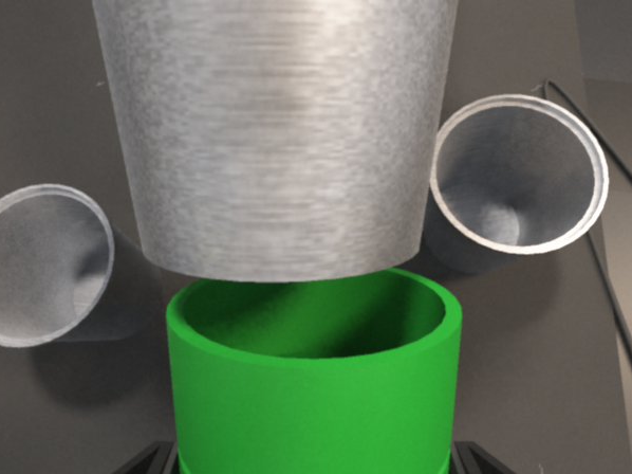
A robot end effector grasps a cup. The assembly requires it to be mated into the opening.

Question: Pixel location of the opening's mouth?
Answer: (314, 297)
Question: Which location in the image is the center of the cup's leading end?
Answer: (283, 239)
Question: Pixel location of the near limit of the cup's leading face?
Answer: (277, 281)
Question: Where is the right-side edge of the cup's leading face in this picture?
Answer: (415, 238)
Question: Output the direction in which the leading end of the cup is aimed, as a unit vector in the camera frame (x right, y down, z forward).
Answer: [0.00, 0.97, 0.25]
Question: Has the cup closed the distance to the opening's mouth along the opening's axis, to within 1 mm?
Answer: no
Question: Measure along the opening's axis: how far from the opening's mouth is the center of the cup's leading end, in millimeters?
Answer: 11 mm
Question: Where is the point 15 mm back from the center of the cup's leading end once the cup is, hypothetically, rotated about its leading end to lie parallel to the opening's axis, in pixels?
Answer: (281, 131)
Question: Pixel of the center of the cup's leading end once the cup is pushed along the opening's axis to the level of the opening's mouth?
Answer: (285, 313)
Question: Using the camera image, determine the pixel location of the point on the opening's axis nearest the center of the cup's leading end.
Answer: (314, 229)
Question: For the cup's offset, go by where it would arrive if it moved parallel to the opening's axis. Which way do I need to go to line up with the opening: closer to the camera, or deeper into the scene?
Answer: Deeper into the scene.
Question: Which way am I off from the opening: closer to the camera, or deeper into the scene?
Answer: Closer to the camera.
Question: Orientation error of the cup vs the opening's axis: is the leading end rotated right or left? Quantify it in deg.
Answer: 0°
